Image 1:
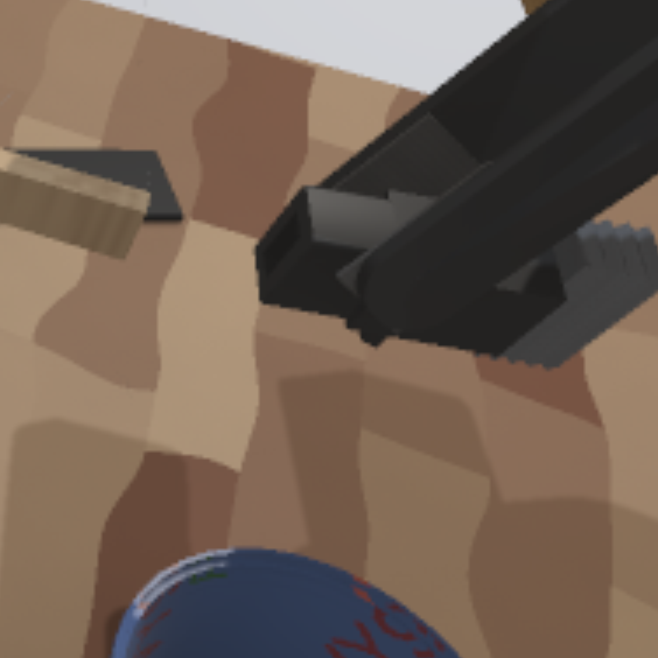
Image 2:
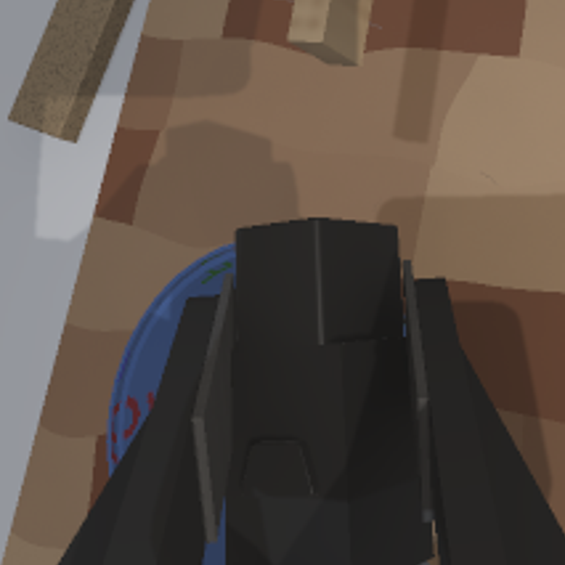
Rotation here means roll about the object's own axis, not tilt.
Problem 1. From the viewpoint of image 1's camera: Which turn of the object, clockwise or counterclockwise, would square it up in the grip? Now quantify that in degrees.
counterclockwise, 30°
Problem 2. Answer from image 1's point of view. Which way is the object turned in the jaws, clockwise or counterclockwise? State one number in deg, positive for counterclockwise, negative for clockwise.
-30
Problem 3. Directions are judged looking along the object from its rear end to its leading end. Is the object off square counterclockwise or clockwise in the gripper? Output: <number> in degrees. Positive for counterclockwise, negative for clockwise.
30
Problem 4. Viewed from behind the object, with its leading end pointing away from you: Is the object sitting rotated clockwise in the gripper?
no
